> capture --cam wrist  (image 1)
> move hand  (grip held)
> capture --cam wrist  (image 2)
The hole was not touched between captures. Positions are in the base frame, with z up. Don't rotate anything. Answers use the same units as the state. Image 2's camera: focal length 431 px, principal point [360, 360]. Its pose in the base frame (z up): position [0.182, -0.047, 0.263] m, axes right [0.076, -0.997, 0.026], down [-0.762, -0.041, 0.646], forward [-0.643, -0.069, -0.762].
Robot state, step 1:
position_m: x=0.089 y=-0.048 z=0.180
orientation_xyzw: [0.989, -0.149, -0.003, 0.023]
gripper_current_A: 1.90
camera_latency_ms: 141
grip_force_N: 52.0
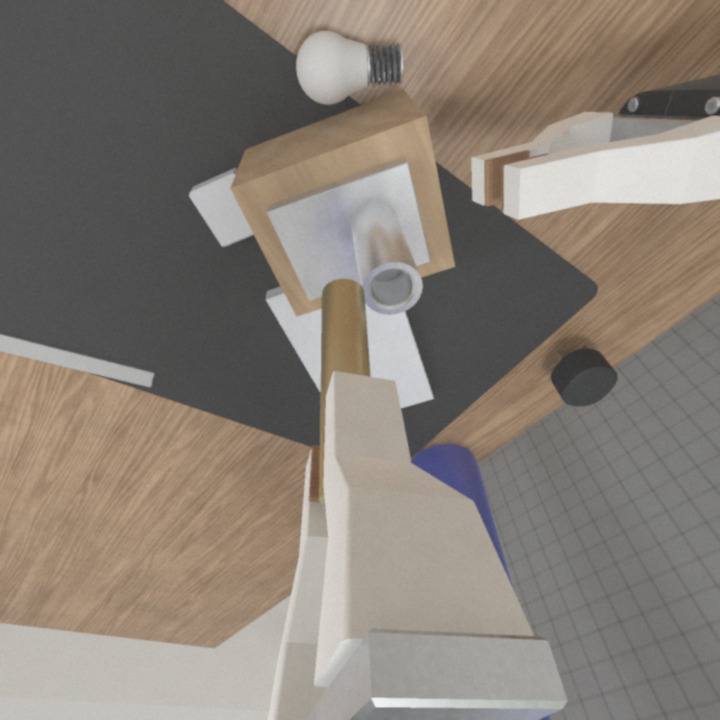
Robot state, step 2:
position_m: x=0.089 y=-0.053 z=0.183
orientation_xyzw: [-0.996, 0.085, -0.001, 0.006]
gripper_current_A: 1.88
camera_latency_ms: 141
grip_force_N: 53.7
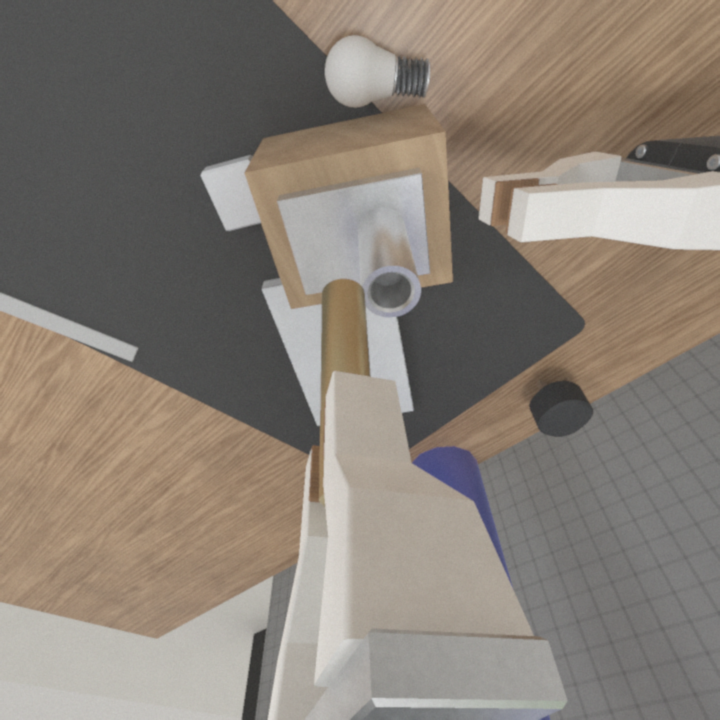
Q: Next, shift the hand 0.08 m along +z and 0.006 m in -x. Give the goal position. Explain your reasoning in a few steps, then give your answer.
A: Now at x=0.089 y=-0.053 z=0.183
Move by x=-0.006 y=0.000 z=0.080
x: 0.089 - 0.006 = 0.083
y: -0.053 + 0.000 = -0.053
z: 0.183 + 0.080 = 0.263
Final answer: x=0.083 y=-0.053 z=0.263

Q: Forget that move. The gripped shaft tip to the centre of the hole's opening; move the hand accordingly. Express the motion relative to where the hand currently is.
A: x=-0.003 y=-0.018 z=-0.007
